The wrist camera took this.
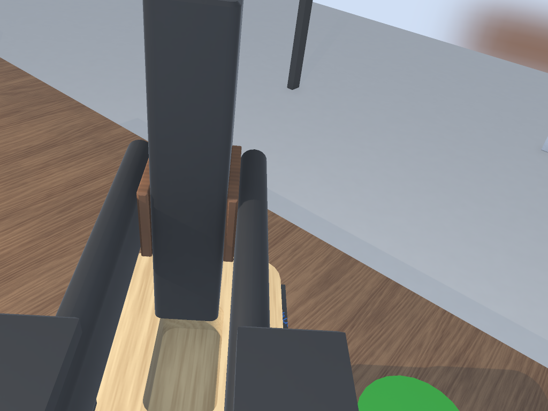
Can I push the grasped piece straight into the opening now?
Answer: Yes. It's lined up and straight, so slide it straight in.
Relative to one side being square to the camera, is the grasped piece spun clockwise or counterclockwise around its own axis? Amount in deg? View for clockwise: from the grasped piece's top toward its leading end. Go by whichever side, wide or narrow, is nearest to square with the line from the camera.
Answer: clockwise, 5°
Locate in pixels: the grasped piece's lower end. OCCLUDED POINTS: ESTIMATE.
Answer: (194, 268)
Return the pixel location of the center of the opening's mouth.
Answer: (187, 352)
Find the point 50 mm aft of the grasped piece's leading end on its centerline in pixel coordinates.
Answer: (198, 109)
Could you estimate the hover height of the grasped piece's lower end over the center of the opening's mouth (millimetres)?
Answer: 39.9 mm
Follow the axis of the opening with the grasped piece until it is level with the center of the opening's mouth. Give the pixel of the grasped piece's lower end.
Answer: (191, 354)
